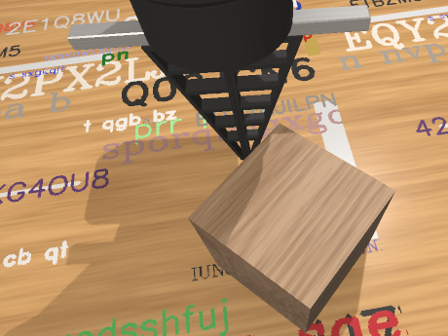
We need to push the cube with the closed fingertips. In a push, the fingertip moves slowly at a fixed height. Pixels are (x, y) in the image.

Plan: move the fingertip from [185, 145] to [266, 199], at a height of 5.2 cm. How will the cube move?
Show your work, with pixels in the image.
In the image, it goes mostly right.
The center of mass is at [293, 233]. Projected to the push's height, it's at [293, 217].
The push's line passes through the center of mass.
Pushing right, through the center of mass, slides it with almost no turn.
Answer: It slides along with almost no turn.
